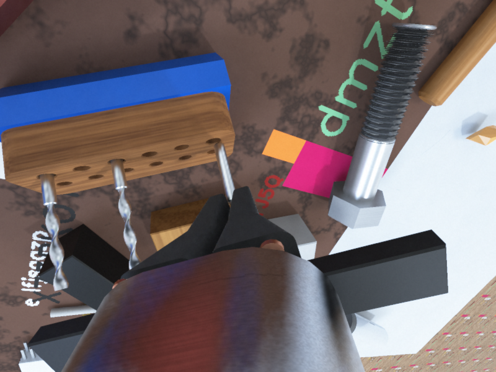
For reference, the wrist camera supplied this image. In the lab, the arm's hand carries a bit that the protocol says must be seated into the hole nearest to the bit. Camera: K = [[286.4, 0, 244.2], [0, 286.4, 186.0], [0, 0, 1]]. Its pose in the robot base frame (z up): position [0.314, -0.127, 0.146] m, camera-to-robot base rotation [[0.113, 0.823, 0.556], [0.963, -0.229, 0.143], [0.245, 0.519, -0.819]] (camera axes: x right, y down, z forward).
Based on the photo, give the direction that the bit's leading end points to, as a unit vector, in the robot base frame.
[-0.64, 0.02, -0.77]

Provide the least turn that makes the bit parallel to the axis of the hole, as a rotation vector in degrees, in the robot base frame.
[-1, 5, 1]

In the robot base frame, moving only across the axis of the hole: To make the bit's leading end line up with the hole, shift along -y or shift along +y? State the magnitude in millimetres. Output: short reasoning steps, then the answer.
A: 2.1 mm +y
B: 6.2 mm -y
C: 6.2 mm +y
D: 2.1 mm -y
Move right ≈ -1.9 mm, along [-0.06, 1.00, 0.06]
Move farther from the camera ≈ -1.9 mm, along [0.71, 0.08, -0.70]
y: -1.9 × 1.0 + -1.9 × 0.08 = -2.1 mm
So: D

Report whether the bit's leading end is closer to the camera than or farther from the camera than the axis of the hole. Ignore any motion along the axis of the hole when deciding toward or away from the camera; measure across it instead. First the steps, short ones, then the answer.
Leading end at [218, 144], hole at [213, 141]
Gap along the axis ≈ 1.2 mm
Pushed straight in, it lands at [217, 142]
Its miss has a component of 1.6 px farther from the camera
Scale that way ≈ 0.85 px/mm
Offset = 1.6 / 0.85 = 1.9 mm
So: Farther

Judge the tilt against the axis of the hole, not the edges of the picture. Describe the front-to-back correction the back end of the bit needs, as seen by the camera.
Leaning away from the camera

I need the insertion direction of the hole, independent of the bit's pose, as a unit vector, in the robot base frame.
[-0.70, 0.00, -0.71]
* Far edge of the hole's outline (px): [213, 144]
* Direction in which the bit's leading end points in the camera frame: [-0.24, -0.93, 0.28]
